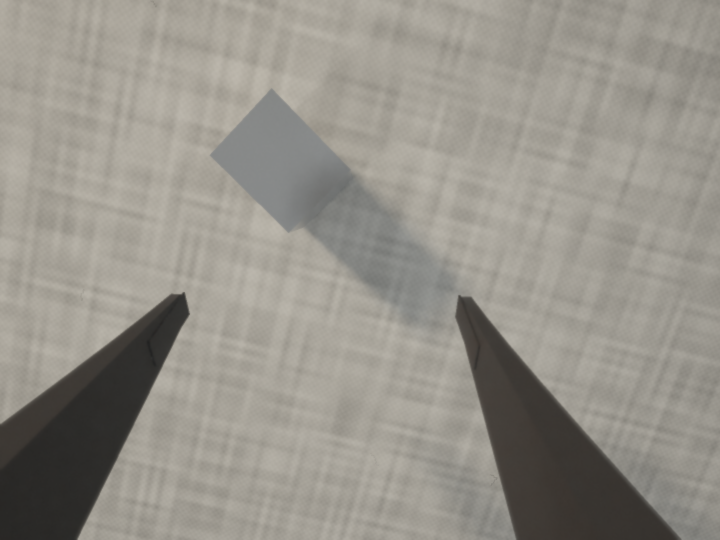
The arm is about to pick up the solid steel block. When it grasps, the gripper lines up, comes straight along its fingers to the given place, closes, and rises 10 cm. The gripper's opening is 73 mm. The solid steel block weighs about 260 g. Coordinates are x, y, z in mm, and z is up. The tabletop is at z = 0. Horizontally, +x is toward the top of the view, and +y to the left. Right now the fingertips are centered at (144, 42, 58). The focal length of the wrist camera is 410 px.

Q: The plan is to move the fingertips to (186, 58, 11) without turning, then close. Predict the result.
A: It's held firmly, and lifts cleanly.

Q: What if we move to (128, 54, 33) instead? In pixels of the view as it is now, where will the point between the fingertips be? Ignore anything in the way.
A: (293, 333)

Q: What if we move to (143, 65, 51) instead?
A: (242, 302)
